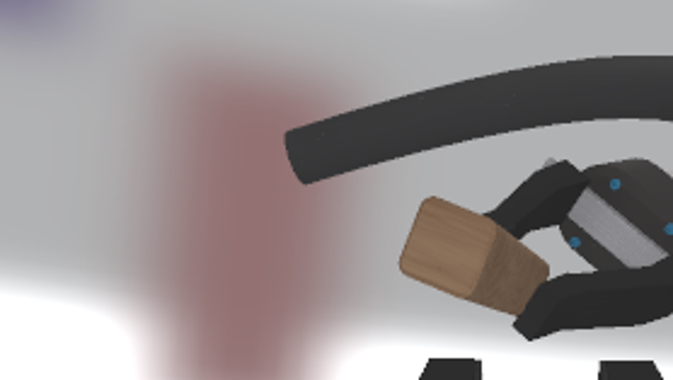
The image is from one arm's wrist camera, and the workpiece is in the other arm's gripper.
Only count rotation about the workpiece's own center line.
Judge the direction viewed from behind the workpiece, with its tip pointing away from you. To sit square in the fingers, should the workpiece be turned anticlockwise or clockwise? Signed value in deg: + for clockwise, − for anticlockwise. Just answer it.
-18
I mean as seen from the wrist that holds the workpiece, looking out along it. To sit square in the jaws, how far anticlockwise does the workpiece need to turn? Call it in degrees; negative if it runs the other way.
18
